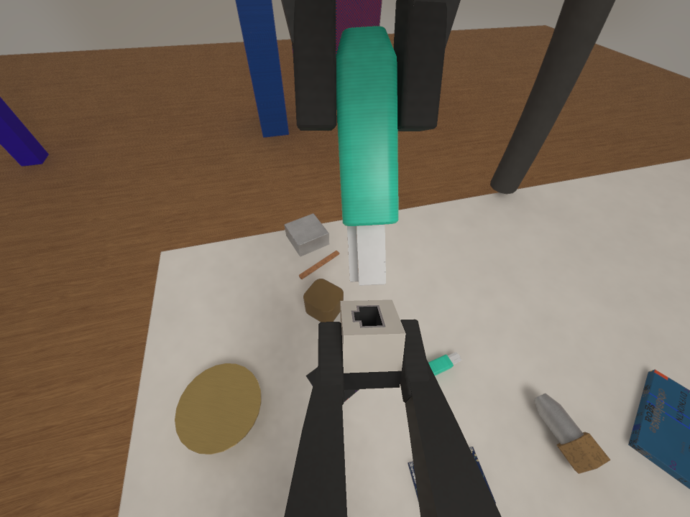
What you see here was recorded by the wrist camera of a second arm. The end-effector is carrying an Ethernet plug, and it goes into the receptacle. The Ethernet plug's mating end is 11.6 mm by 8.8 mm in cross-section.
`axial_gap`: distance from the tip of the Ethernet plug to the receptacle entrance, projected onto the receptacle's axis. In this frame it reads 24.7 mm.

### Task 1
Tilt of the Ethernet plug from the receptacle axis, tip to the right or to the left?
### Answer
right
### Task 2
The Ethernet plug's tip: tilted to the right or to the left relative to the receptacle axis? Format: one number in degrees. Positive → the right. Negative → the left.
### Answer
4
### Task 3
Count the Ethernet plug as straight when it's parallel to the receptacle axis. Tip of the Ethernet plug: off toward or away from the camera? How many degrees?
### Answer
Toward, 10°
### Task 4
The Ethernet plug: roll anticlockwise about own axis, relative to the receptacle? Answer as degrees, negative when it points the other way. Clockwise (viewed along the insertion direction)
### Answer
-3
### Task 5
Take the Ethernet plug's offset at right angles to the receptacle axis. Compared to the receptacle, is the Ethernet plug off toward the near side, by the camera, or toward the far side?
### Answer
Toward the near side, 19 mm.
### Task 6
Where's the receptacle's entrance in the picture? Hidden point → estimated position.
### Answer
(370,315)
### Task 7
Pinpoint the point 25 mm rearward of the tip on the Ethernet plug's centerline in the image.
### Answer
(367,181)
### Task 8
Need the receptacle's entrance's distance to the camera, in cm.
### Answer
10.5 cm
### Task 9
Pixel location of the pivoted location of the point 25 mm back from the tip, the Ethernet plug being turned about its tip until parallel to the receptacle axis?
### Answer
(374,182)
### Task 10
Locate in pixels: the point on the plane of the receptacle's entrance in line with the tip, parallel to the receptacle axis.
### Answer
(367,352)
